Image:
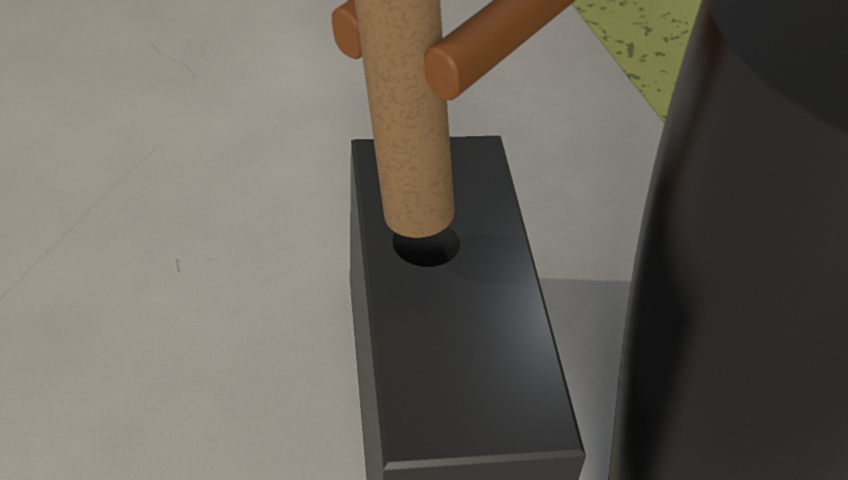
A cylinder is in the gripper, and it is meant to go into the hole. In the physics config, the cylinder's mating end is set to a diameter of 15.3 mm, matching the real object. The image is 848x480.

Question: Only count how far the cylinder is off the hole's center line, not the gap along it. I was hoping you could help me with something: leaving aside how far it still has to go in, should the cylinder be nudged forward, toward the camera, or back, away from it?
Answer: back
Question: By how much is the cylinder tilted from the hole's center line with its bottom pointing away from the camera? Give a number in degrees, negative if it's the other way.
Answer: +0.7
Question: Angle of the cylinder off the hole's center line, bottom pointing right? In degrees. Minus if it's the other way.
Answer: +7.4
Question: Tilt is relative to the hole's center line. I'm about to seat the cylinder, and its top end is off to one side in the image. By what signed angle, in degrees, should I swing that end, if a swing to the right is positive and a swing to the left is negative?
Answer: 7.4°
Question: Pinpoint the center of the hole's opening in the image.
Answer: (426, 242)
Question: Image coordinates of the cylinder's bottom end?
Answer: (419, 215)
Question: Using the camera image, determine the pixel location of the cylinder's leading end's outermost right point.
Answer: (450, 214)
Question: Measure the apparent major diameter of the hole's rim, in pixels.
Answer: 68
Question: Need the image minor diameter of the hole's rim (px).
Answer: 48
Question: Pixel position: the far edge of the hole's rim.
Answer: (427, 219)
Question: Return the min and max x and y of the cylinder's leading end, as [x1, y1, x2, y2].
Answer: [388, 193, 450, 237]
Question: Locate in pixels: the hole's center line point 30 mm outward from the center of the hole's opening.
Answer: (434, 140)
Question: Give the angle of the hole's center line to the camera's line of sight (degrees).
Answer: 44.9
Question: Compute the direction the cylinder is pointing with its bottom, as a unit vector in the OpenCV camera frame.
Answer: [0.07, 0.70, 0.71]
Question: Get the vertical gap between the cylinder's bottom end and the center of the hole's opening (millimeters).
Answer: 12
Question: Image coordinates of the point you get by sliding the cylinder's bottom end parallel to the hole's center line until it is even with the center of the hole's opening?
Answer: (416, 254)
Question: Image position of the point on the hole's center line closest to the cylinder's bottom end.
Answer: (429, 203)
